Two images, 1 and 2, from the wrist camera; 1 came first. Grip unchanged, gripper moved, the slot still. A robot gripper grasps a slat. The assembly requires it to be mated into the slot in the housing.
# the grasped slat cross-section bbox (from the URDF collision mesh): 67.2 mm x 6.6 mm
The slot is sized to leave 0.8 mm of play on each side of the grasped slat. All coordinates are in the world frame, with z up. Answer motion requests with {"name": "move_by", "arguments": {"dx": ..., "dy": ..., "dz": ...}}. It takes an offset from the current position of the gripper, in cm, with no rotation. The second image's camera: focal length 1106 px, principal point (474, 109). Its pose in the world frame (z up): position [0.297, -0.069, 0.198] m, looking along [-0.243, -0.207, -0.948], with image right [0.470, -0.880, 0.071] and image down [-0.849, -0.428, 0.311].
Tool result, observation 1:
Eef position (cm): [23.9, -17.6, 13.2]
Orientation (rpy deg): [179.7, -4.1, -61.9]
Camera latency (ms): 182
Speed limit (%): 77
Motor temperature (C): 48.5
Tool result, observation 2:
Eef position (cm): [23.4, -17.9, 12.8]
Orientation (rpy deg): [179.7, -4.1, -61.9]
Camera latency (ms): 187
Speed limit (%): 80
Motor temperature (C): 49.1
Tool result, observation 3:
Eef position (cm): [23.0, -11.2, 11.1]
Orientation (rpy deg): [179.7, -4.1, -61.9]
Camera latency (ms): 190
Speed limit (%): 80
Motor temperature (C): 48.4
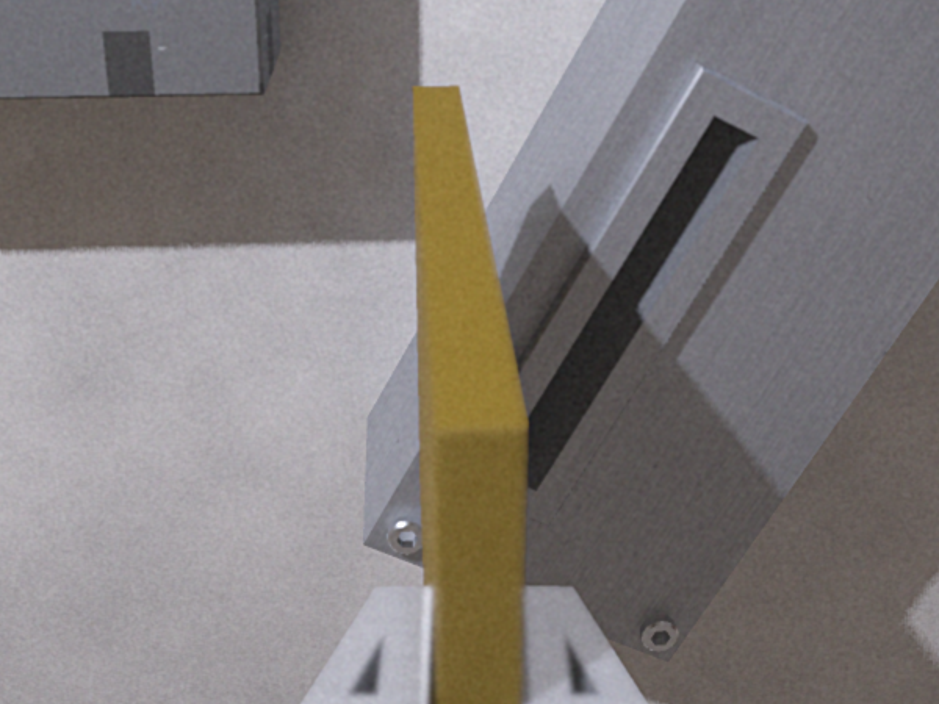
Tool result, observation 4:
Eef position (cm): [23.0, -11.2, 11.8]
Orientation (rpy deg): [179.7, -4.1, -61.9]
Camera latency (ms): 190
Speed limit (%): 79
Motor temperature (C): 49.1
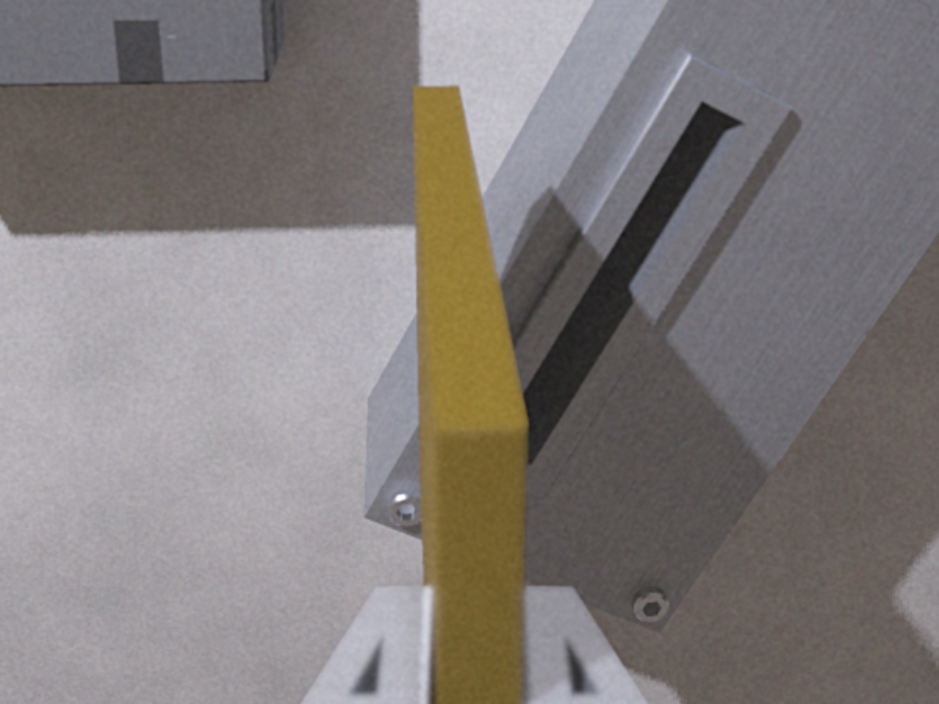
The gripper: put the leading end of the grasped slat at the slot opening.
{"name": "move_by", "arguments": {"dx": 0.9, "dy": -2.7, "dz": -0.8}}
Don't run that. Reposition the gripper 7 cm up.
{"name": "move_by", "arguments": {"dx": 0.0, "dy": 0.0, "dz": 7.0}}
